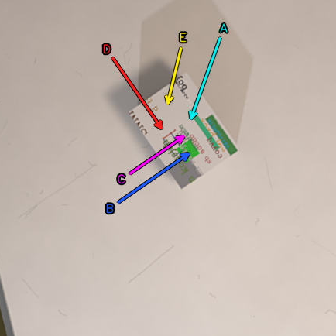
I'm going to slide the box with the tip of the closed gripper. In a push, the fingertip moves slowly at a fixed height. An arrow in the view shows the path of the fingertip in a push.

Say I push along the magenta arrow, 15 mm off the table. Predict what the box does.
It slides along with almost no turn.
